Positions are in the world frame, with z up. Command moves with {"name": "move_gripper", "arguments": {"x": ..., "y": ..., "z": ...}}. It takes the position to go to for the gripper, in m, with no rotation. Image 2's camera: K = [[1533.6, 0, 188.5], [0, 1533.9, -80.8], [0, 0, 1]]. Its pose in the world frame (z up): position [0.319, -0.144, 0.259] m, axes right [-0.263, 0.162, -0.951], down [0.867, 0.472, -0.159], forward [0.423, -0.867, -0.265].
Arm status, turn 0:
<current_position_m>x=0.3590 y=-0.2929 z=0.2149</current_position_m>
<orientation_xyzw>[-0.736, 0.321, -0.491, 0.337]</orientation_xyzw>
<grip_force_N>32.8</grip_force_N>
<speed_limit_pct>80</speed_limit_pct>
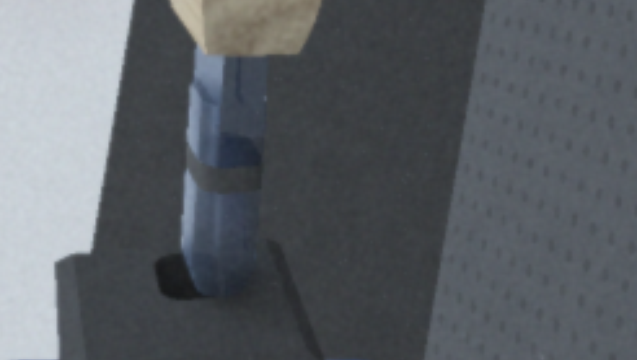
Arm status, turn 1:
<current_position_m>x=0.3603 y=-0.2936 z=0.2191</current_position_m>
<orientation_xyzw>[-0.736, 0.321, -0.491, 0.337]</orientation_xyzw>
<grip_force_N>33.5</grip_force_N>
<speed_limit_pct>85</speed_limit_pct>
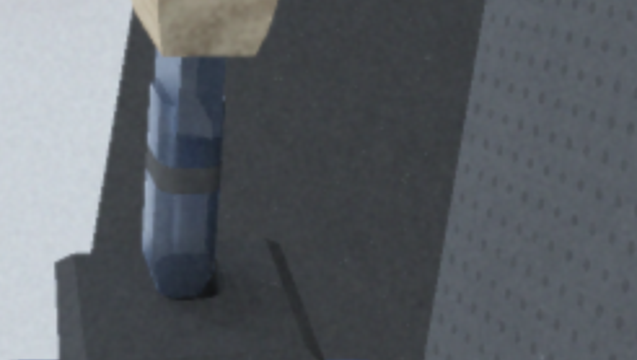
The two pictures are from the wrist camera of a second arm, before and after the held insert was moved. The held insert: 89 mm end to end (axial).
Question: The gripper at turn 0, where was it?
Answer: x=0.3590 y=-0.2929 z=0.2149
